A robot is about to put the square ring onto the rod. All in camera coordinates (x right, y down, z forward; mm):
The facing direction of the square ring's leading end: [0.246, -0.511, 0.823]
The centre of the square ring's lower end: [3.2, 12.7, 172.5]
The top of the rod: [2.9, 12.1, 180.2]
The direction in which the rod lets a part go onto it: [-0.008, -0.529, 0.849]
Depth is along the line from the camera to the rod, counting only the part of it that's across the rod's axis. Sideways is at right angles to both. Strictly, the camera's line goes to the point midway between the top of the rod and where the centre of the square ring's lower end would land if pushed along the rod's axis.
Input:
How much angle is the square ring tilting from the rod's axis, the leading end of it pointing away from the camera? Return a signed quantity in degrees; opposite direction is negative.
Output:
1
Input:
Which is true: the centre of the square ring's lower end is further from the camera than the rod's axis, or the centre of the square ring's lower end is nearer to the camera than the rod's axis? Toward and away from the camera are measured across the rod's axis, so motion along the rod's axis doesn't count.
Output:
nearer
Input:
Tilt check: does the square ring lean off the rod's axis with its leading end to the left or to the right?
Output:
right
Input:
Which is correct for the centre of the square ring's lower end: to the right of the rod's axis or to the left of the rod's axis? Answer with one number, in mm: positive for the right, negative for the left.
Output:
0
